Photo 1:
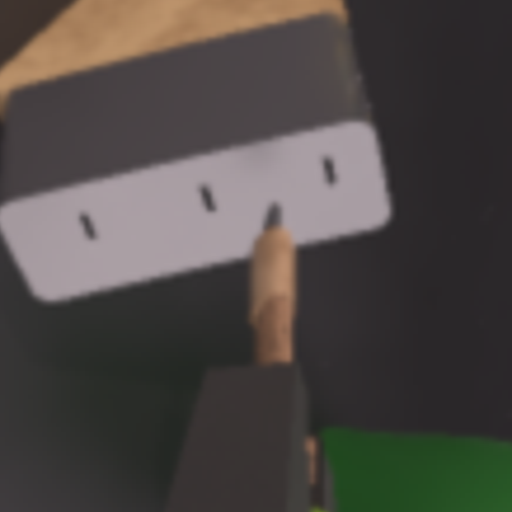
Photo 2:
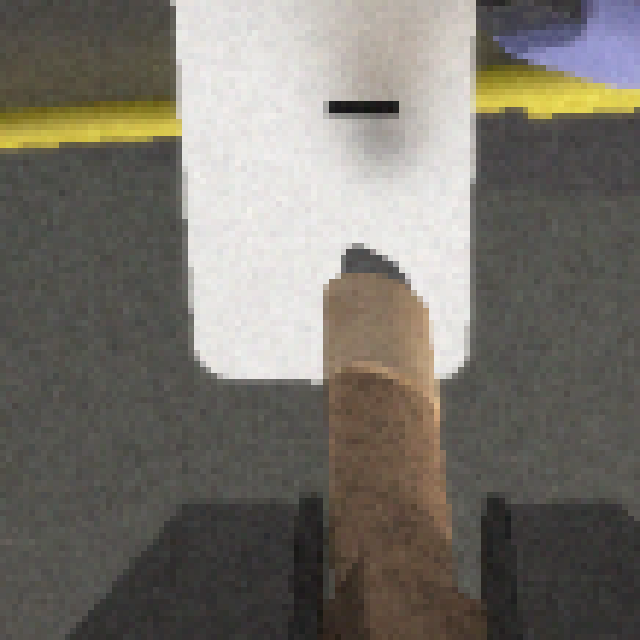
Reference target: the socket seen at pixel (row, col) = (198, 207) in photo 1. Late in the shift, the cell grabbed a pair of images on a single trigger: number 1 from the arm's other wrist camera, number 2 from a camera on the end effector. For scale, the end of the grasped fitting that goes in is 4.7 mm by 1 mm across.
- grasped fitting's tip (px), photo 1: (271, 209)
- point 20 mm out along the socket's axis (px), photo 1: (219, 312)
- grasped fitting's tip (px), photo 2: (373, 255)
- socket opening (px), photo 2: (361, 108)
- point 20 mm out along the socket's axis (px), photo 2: (354, 279)
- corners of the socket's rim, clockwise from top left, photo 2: (324, 100), (398, 100), (398, 115), (324, 115)
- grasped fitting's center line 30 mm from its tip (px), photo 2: (390, 524)
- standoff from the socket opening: 5.5 mm
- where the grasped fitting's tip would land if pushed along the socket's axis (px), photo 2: (374, 210)
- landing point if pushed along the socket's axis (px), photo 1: (266, 180)

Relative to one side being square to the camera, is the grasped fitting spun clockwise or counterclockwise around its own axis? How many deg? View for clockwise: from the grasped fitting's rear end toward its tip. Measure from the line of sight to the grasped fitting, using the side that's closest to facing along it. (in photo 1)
Can't tell exactly from this view: probably between 36° clockwise and 6° counterclockwise. A closer look or another angle would help.

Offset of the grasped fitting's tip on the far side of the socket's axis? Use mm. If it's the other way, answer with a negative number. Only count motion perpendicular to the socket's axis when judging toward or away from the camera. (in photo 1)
-1.9

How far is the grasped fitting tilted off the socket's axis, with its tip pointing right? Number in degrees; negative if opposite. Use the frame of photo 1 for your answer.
5

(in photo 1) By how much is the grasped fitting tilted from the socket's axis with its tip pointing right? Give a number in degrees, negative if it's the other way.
5

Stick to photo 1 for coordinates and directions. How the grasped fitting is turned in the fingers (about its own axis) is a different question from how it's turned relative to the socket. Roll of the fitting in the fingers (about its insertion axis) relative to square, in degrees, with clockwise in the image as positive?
29°

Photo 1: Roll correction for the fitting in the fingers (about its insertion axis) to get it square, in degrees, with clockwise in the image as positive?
-29°

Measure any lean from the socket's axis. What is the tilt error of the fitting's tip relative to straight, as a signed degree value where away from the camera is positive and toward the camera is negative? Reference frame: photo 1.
+2°

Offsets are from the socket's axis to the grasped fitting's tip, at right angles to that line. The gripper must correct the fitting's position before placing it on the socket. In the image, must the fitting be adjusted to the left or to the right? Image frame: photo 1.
To the left

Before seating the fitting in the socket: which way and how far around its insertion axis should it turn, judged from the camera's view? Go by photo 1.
counterclockwise 30°

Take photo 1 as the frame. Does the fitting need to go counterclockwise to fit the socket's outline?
Yes
